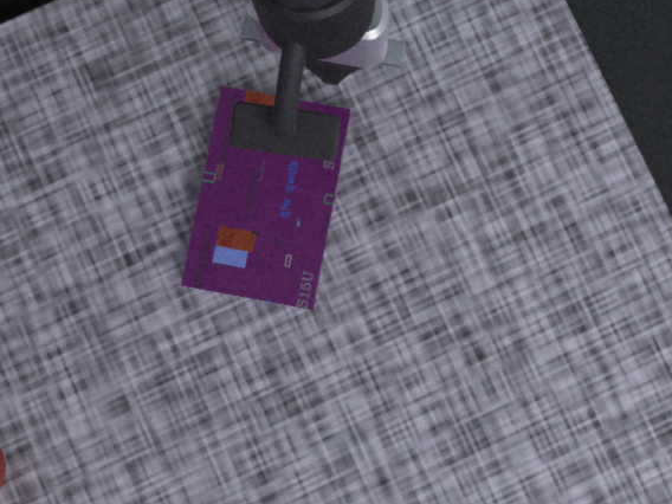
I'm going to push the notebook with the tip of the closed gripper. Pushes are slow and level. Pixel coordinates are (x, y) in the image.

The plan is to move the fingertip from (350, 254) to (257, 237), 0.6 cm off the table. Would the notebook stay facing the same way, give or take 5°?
No.
